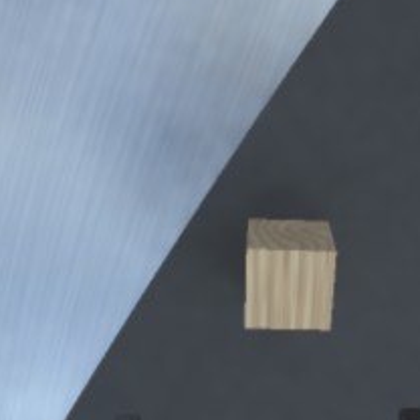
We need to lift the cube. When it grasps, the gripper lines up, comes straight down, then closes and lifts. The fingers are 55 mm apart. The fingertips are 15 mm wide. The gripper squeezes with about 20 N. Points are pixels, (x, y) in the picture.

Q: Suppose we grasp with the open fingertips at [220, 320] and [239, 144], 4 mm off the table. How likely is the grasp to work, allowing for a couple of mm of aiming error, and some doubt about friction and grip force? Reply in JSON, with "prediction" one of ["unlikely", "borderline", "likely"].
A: {"prediction": "borderline"}
